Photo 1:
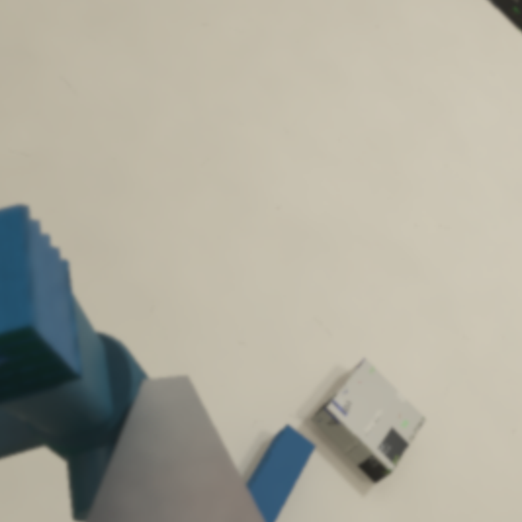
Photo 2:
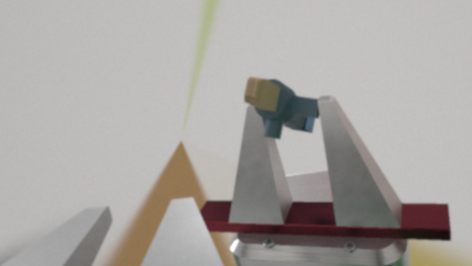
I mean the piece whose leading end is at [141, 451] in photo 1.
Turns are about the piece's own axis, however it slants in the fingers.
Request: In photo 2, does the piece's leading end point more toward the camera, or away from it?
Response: Toward
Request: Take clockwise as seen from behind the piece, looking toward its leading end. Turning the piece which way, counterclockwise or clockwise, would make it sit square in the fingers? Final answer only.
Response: Clockwise
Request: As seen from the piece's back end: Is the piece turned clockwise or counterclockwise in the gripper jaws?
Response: Counterclockwise
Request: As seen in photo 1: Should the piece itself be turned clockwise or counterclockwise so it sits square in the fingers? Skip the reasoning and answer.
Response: Clockwise
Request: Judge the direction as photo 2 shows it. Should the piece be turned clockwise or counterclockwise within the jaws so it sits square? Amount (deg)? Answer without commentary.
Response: Counterclockwise, 11°
